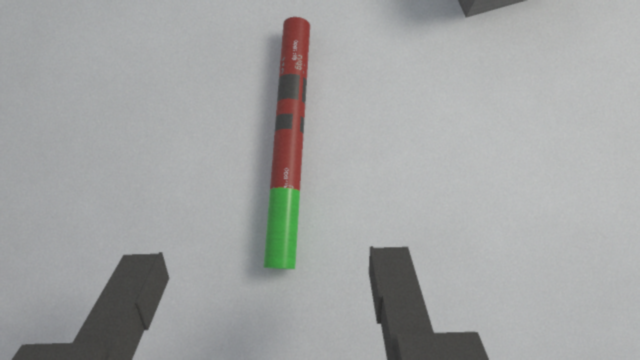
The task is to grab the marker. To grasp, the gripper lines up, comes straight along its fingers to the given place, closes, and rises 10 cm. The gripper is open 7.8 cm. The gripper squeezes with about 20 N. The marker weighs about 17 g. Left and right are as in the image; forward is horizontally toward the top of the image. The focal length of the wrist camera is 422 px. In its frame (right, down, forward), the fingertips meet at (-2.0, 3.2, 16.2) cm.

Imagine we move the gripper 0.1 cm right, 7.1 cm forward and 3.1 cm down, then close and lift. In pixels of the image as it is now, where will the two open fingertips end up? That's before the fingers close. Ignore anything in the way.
(203, 123) and (360, 118)

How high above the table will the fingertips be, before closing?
3.0 cm

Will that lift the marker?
No.
